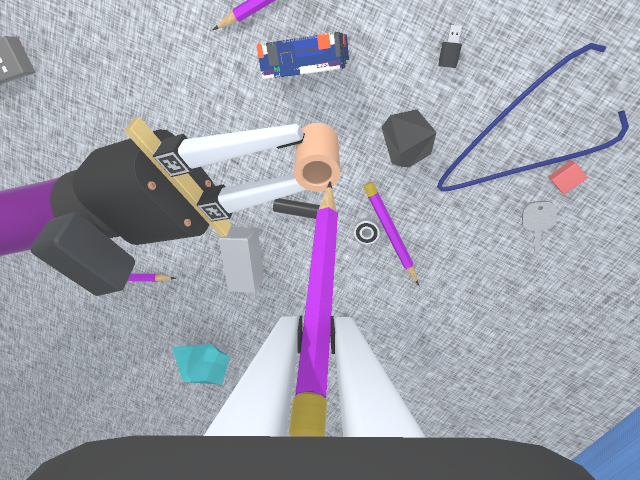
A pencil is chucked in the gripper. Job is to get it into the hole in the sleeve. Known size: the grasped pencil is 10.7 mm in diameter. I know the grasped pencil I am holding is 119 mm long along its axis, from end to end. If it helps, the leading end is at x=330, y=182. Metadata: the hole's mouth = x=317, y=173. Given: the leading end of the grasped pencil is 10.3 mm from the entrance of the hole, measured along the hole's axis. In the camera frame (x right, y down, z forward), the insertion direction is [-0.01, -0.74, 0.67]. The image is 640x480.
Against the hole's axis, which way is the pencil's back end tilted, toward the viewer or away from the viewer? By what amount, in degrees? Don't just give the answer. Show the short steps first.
Leading end at x=330, y=182
50 mm back along its center line: x=323, y=258
If it were straight, that would be at x=332, y=260
The difference has a component of 2.0 px toward the viewer
At about 1.57 px/mm, that's 2.0 / 1.57 = 1.3 mm
Its back end leans asin(1.3 / 50) = 1° that way, so its leading end points away from the viewer
Final answer: toward, 1°

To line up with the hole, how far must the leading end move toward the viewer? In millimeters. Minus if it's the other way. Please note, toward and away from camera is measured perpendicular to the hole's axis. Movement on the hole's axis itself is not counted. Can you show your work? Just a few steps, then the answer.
Leading end at x=330, y=182, hole at x=317, y=173
Gap along the axis ≈ 10.3 mm
Pushed straight in, it lands at x=329, y=169
Its miss has a component of 4.3 px toward the viewer
Scale that way ≈ 1.56 px/mm
Offset = 4.3 / 1.56 = 2.8 mm
Final answer: -2.8

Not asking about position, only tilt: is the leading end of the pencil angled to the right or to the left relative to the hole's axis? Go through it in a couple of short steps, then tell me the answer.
Leading end at x=330, y=182
50 mm back along its center line: x=323, y=258
If it were straight, that would be at x=332, y=260
The difference has a component of 9.6 px to the left
At about 2.45 px/mm, that's 9.6 / 2.45 = 3.9 mm
Its back end leans asin(3.9 / 50) = 4° that way, so its leading end points to the right
Final answer: right

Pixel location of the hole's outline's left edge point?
x=302, y=174

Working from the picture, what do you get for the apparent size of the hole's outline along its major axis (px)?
29 px

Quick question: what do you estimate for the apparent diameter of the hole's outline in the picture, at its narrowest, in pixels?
23 px

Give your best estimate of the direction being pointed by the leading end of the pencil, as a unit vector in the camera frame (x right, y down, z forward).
[0.07, -0.72, 0.69]
